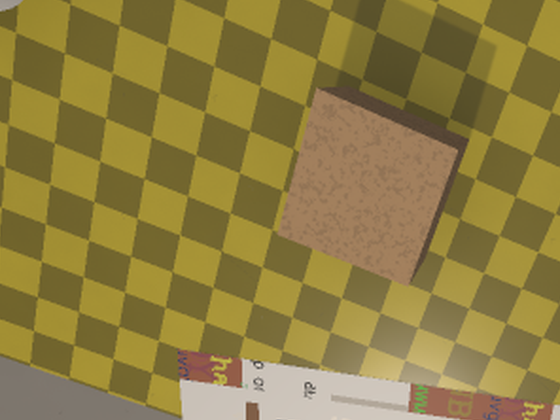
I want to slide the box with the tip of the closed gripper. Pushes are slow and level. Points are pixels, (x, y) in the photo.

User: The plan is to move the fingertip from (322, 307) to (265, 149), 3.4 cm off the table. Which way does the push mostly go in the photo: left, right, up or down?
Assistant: up

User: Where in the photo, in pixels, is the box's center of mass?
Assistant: (378, 184)

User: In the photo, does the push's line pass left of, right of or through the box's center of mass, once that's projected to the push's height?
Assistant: Left of it

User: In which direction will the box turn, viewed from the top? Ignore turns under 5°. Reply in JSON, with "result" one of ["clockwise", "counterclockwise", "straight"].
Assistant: {"result": "clockwise"}
